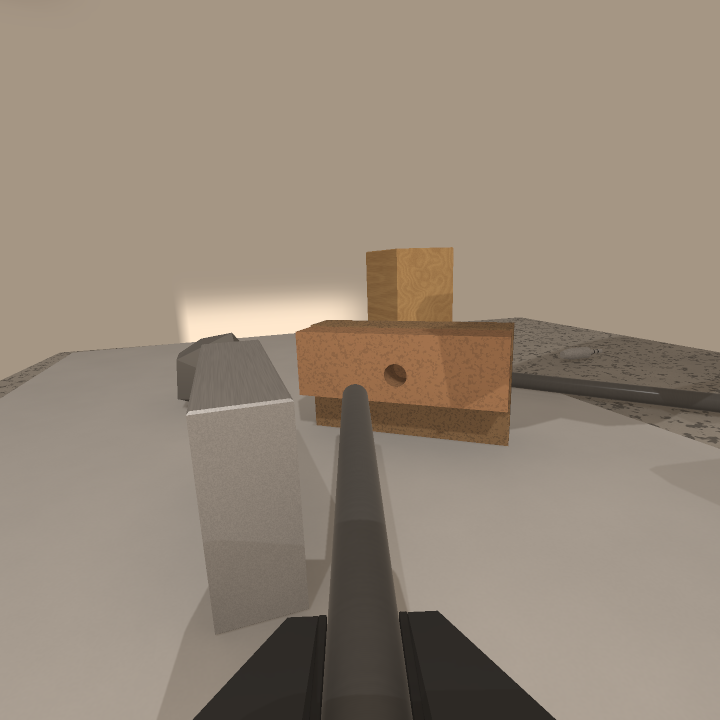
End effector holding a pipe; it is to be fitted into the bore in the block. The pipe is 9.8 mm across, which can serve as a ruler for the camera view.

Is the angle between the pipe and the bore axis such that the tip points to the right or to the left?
Left
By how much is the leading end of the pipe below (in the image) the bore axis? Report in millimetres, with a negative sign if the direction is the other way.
3.0
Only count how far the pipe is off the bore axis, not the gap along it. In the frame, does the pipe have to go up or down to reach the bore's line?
It has to go up in the frame.
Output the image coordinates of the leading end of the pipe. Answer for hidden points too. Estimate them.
(355,396)
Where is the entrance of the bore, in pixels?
(395,375)
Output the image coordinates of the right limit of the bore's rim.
(406,376)
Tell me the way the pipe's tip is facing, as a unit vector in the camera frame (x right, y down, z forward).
[-0.02, -0.20, 0.98]
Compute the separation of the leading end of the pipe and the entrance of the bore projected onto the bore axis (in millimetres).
23.6
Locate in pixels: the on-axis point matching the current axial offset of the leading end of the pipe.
(377,391)
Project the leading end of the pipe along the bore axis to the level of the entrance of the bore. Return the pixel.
(374,380)
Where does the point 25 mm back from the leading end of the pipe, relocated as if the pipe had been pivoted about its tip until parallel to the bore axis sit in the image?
(327,418)
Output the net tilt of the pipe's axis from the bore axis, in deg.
21.8
